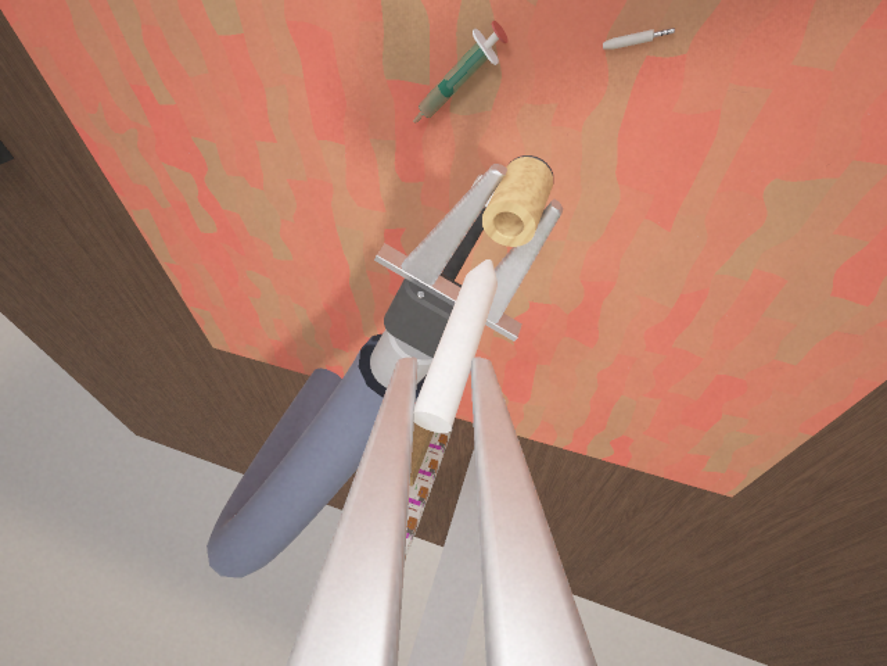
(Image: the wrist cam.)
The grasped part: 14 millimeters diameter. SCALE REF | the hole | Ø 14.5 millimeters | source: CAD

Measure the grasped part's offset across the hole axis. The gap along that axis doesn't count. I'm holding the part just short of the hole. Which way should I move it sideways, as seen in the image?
Right.
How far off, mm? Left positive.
1.4 mm
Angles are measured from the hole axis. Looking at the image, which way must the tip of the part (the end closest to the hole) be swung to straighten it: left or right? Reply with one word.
right
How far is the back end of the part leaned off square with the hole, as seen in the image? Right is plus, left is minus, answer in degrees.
3.0°
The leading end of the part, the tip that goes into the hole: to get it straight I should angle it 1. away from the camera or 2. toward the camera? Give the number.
2
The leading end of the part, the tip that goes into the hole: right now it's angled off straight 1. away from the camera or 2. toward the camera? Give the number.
1
